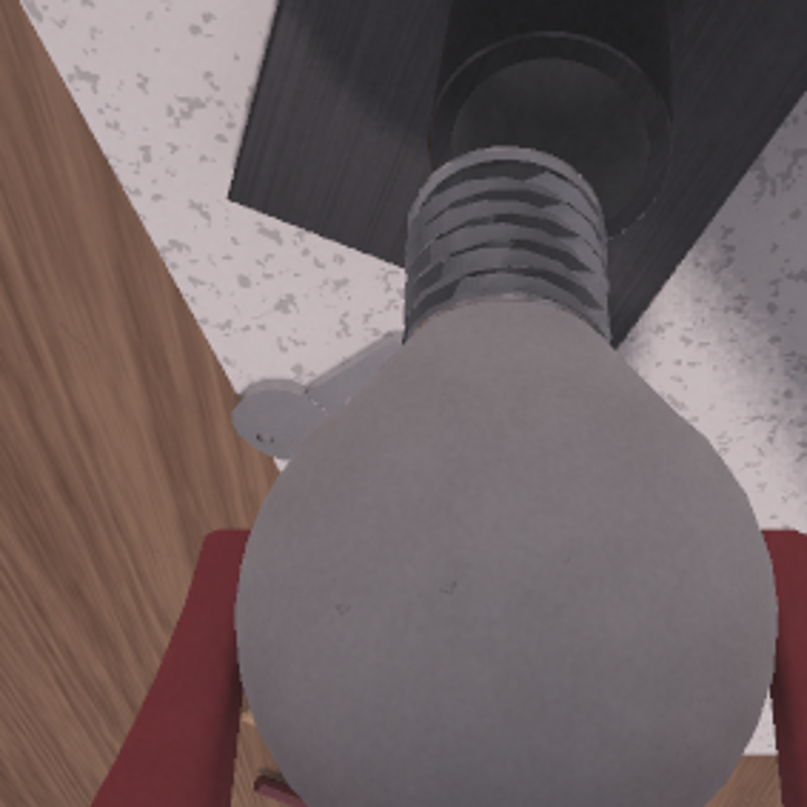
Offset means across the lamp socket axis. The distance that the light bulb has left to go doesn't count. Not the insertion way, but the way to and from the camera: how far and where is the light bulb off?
1.7 mm too far from the camera

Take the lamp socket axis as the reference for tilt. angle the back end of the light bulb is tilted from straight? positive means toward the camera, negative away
-5°

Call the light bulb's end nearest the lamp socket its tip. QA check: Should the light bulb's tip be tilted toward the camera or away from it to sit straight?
The tip should be tilted 5° away from the camera.

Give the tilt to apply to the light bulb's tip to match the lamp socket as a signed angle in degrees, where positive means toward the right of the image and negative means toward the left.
+4°

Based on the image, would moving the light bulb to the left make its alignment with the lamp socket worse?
Yes

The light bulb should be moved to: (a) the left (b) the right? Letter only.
b
